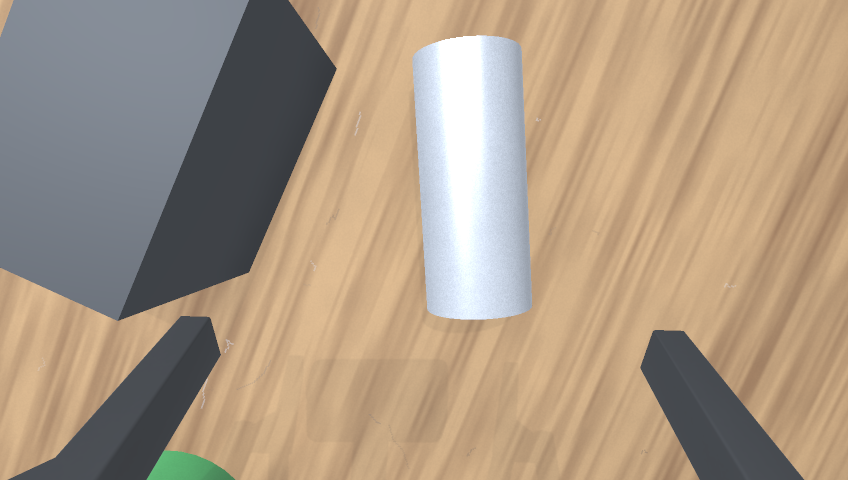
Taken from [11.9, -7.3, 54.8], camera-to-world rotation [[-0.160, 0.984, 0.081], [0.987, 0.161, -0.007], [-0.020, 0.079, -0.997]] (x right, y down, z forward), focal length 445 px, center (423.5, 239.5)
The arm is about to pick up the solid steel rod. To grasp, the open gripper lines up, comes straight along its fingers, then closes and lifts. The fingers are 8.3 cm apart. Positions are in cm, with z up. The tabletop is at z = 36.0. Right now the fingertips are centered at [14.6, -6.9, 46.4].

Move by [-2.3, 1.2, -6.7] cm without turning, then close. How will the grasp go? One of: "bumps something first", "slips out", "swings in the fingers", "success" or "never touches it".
slips out
